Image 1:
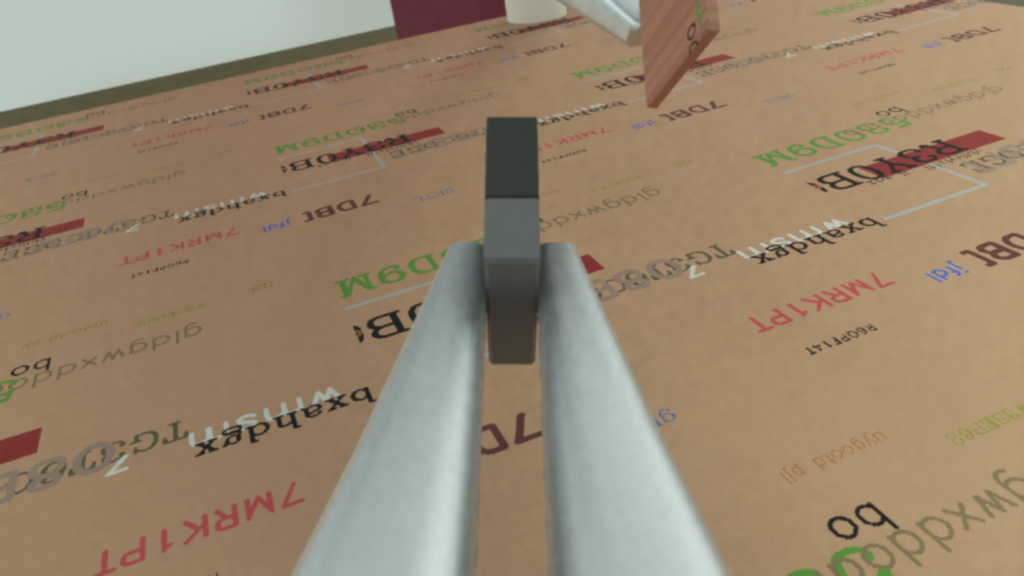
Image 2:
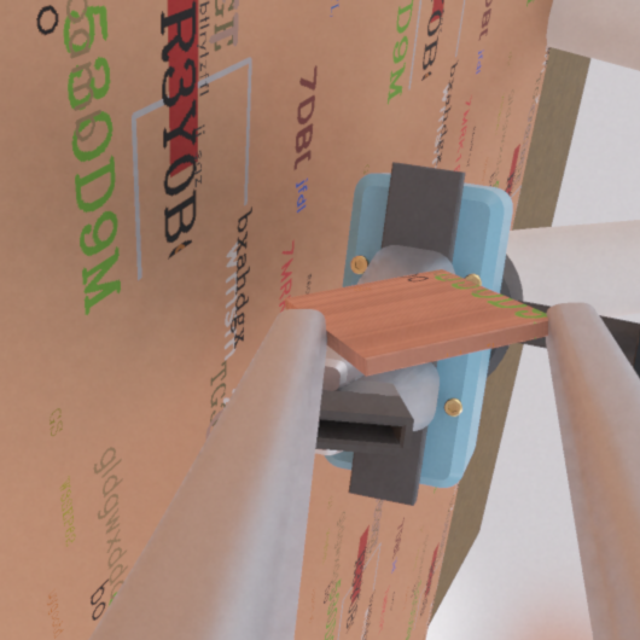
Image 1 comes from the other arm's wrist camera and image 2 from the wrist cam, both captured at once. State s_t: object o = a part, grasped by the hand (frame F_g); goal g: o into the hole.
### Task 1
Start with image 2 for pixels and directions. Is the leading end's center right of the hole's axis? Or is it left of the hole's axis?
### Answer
Right
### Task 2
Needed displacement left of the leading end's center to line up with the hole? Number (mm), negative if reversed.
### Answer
4
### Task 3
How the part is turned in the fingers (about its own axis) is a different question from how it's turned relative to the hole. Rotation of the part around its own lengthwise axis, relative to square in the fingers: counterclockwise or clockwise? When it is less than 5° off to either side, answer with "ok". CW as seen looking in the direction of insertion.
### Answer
ok
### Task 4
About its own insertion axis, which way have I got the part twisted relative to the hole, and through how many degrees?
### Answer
Counterclockwise, through 14.3 degrees.
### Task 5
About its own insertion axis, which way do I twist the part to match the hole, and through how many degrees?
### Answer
Clockwise, through 14.3 degrees.
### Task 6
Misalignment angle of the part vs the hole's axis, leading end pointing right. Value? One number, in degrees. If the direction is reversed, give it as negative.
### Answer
-13.4
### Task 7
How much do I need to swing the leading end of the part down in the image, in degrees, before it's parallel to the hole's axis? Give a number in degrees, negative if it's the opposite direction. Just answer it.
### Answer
2.6
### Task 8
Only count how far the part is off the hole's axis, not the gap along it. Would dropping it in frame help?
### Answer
Yes
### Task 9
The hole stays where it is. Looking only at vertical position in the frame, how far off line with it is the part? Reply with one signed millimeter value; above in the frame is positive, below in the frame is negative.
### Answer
+29 mm
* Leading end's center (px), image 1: [680, 72]
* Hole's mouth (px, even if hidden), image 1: [511, 183]
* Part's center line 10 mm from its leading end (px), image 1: [676, 22]
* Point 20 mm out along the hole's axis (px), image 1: [511, 89]
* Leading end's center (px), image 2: [365, 290]
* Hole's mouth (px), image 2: [329, 430]
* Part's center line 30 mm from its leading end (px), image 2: [456, 341]
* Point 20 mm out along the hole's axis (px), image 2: [341, 470]
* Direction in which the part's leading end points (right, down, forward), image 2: [-0.39, -0.25, 0.89]
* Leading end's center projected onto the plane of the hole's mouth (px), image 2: [348, 265]
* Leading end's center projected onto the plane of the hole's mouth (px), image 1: [698, 185]
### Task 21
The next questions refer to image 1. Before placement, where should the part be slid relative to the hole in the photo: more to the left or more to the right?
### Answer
It should be slid more to the left.
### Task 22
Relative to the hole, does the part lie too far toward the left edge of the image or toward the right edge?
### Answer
It lies too far toward the right edge.
